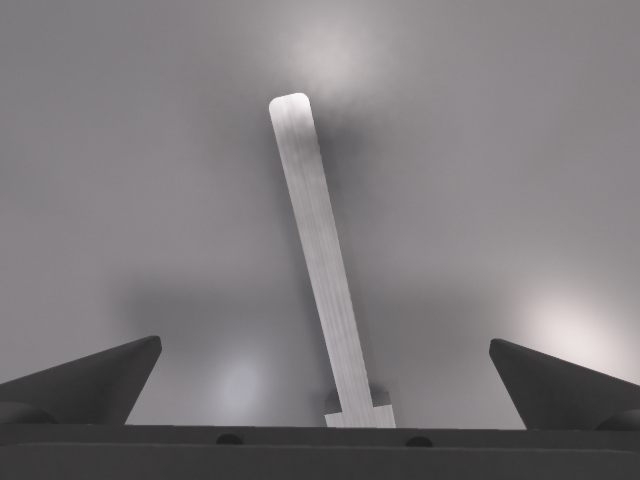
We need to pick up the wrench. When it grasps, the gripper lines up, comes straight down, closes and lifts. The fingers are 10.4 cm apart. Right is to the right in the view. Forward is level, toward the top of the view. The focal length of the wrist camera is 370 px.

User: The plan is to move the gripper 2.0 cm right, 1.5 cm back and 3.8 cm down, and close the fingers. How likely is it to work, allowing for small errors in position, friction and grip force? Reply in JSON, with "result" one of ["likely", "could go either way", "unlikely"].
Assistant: {"result": "likely"}

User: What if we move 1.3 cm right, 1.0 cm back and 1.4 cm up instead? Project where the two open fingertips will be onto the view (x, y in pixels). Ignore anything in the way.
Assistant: (190, 401) and (549, 405)

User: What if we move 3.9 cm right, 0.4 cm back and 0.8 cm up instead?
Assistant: (281, 370) and (630, 373)

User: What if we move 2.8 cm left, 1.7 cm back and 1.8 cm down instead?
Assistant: (113, 352) and (387, 355)

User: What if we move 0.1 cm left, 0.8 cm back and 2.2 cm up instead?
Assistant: (127, 417) and (516, 422)

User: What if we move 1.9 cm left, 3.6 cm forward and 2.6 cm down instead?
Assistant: (124, 212) and (419, 213)

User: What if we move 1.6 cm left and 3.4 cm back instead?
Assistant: (128, 425) and (427, 429)

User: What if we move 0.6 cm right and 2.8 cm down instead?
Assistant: (205, 301) and (473, 303)
